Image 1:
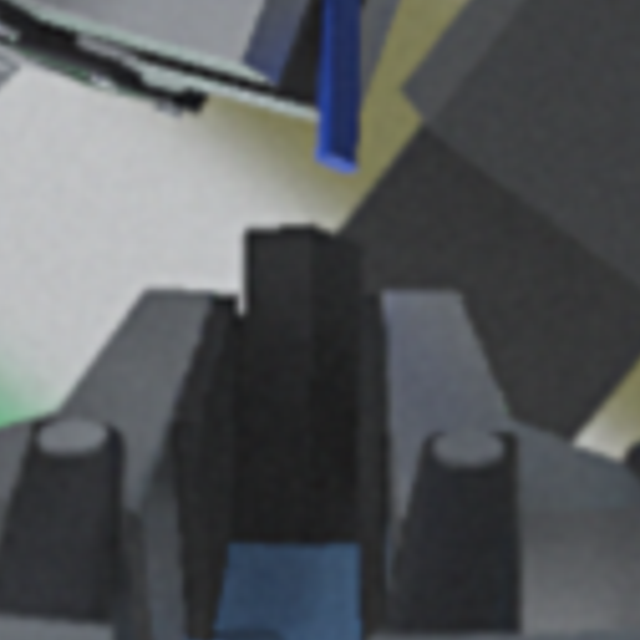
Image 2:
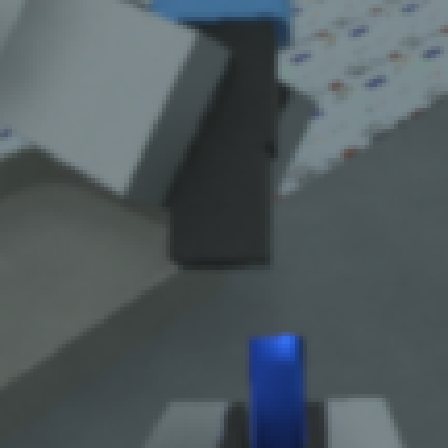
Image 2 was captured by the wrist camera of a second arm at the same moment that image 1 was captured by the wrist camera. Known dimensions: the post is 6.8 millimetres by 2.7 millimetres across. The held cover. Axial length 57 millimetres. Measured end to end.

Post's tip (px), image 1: (337, 164)
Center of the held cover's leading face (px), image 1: (304, 236)
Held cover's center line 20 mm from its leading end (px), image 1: (301, 434)
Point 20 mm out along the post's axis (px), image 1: (335, 349)
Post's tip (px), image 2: (276, 338)
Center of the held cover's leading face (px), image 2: (221, 264)
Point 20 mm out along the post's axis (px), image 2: (272, 180)
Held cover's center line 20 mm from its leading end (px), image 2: (221, 112)
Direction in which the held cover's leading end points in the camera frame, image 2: [0.05, 0.96, -0.28]
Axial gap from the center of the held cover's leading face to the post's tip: 9.3 mm
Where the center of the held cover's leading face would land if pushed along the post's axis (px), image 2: (222, 338)
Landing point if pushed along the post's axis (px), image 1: (306, 148)
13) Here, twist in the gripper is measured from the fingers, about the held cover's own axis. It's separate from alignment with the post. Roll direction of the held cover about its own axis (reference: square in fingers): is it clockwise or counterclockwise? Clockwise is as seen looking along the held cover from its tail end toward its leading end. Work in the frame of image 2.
Counterclockwise
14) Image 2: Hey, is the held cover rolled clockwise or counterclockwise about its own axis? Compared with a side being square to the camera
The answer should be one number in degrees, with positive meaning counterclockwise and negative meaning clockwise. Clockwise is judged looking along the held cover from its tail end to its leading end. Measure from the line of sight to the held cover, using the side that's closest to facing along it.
-9
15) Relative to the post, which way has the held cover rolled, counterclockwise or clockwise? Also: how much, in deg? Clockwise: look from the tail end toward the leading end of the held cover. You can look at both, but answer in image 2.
3° clockwise
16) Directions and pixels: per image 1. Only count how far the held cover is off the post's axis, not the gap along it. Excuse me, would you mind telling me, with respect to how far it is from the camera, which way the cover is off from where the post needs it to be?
Too near the camera
